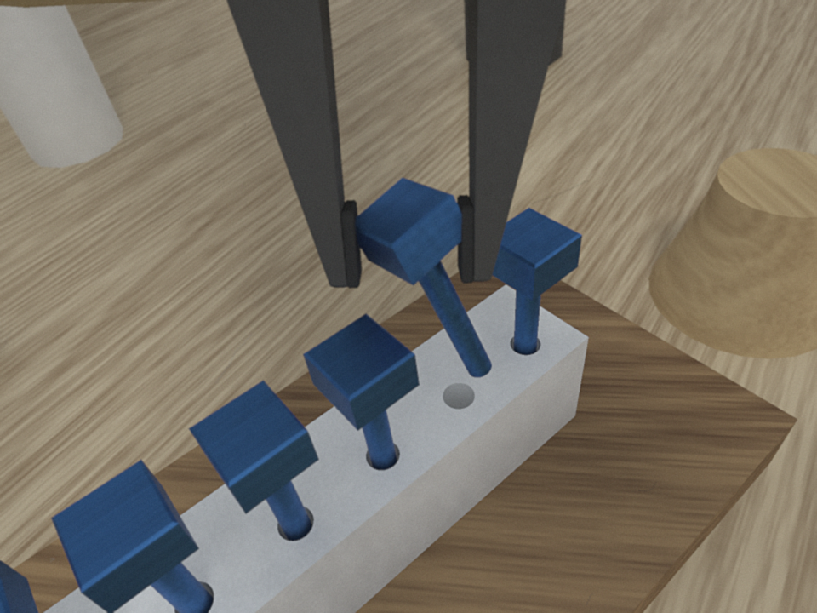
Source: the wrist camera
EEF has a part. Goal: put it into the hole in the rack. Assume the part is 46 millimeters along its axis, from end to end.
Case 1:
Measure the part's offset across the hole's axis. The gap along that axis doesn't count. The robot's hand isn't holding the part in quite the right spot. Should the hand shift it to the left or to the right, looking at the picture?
It should shift it to the left.

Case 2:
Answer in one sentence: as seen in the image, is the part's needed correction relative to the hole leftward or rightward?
Its needed correction is leftward.

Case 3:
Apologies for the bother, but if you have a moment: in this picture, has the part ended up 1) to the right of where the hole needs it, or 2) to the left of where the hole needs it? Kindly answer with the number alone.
1

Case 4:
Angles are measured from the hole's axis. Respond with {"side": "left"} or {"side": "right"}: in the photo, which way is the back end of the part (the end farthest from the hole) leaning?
{"side": "left"}

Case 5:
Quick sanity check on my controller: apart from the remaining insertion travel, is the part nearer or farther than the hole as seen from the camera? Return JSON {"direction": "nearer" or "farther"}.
{"direction": "farther"}

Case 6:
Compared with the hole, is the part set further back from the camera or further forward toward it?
Further back
